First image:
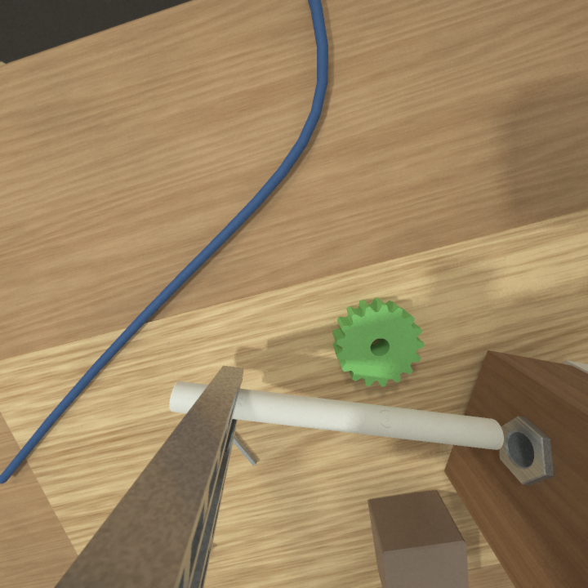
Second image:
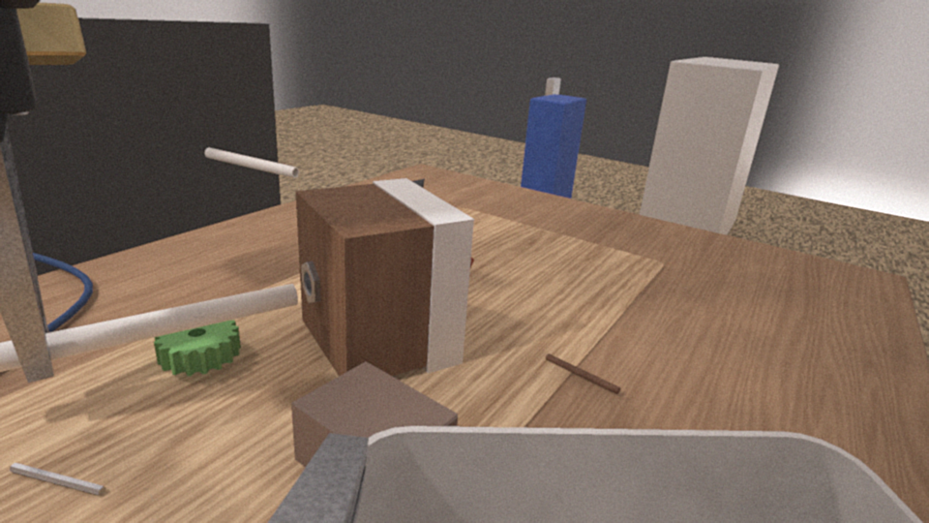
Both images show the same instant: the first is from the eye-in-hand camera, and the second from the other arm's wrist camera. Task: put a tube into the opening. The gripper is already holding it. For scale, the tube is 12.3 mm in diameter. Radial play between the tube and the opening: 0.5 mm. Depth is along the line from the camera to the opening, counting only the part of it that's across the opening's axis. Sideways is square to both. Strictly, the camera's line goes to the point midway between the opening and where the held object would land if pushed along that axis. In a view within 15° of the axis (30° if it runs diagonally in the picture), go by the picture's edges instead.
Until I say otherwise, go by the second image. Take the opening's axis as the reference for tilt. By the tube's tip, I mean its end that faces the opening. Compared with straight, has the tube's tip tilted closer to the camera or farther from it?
Farther from the camera.
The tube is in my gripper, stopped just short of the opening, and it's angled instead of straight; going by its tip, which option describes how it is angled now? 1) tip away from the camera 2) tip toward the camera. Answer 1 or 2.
1
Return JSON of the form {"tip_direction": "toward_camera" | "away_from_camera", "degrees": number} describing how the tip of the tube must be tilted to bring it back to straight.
{"tip_direction": "toward_camera", "degrees": 2.8}
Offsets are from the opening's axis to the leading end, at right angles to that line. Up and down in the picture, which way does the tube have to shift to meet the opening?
Up
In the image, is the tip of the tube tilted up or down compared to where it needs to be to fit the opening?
up
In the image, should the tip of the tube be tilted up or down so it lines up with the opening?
down
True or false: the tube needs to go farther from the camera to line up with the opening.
False
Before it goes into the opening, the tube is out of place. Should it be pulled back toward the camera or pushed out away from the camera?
Pulled back
